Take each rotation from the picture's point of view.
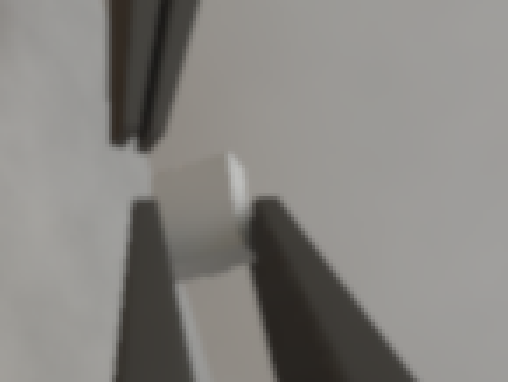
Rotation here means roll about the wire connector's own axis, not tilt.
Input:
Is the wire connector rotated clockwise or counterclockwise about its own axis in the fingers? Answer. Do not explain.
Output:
counterclockwise
